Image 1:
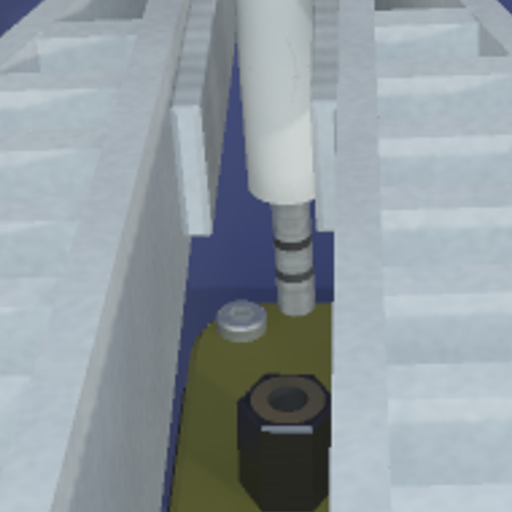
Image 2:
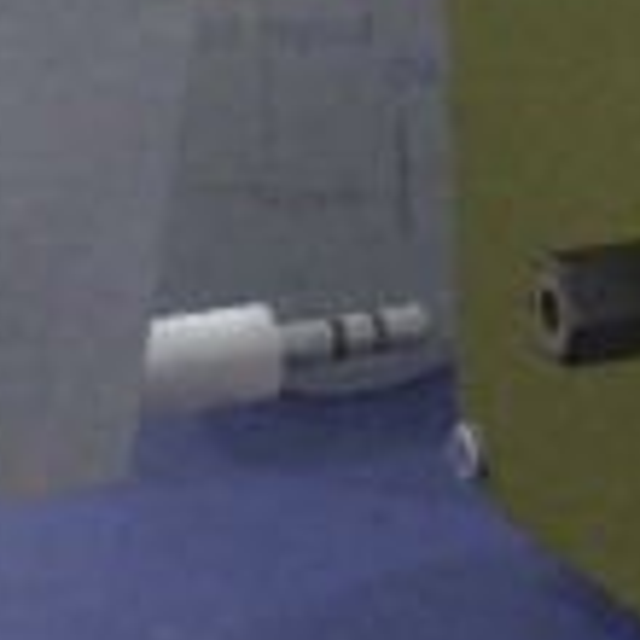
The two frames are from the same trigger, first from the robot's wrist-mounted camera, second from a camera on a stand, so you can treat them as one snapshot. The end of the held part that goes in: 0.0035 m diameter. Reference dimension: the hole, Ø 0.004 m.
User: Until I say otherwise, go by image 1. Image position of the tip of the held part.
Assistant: [297, 309]
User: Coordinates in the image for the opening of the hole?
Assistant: [287, 399]
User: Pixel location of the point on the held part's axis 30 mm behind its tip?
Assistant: [278, 23]
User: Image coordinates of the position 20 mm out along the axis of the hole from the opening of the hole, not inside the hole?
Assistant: [286, 225]
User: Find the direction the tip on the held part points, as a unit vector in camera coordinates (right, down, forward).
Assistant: [0.05, 0.88, 0.48]
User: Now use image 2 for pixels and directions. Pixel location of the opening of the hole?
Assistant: [550, 311]
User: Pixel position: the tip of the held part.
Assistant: [425, 326]
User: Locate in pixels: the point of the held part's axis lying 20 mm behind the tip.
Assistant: [194, 362]
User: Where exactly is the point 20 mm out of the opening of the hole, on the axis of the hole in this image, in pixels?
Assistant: [322, 345]
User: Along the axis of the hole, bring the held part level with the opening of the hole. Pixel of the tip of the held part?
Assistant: [545, 308]
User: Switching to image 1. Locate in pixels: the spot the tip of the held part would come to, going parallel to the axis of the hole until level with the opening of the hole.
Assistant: [297, 399]
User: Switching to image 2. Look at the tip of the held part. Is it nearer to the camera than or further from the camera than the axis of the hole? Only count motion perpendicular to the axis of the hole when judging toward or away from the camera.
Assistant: further
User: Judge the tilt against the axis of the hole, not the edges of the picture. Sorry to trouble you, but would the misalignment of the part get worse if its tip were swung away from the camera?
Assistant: Yes
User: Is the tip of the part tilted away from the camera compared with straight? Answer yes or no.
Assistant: yes
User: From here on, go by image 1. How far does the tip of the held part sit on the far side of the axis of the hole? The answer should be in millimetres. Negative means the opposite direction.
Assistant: -0.1
